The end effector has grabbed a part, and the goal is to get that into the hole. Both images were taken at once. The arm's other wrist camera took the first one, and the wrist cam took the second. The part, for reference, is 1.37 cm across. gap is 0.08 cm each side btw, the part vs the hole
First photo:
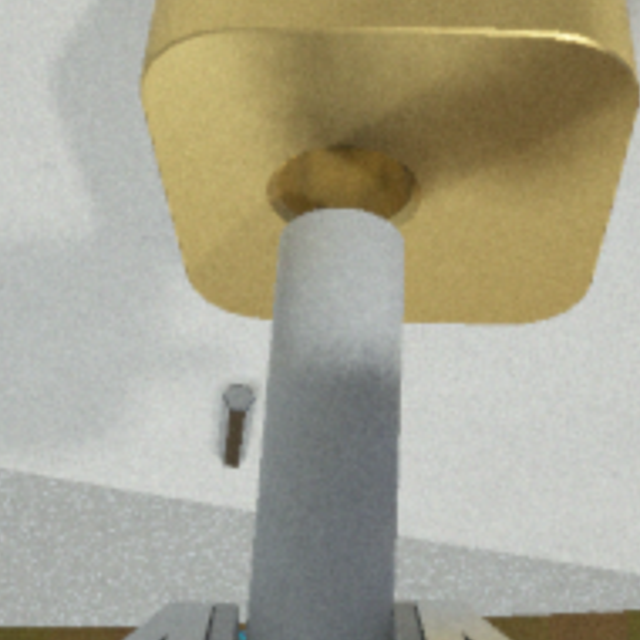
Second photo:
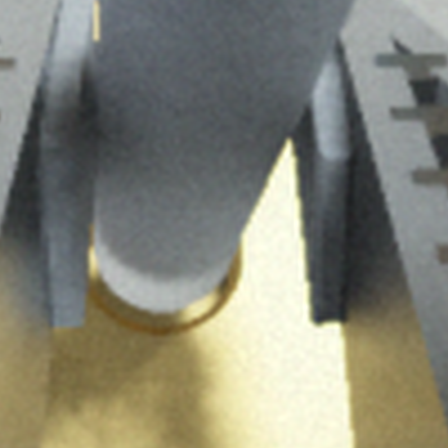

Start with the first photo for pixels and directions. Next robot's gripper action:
It's lined up and straight, so slide it straight in.
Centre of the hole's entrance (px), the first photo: [344, 195]
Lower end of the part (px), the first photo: [341, 245]
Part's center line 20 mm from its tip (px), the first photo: [332, 408]
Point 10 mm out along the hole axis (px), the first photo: [341, 269]
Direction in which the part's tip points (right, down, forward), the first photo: [0.06, -0.91, 0.40]
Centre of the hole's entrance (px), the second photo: [160, 252]
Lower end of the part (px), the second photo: [162, 243]
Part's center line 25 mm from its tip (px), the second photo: [176, 187]
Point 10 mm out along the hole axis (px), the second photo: [163, 232]
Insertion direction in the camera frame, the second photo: [-0.04, 0.45, 0.89]
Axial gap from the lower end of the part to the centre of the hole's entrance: 7.3 mm
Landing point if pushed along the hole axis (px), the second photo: [160, 257]
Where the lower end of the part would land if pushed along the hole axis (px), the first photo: [344, 192]

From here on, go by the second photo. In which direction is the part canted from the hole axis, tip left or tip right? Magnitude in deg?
1 degree left
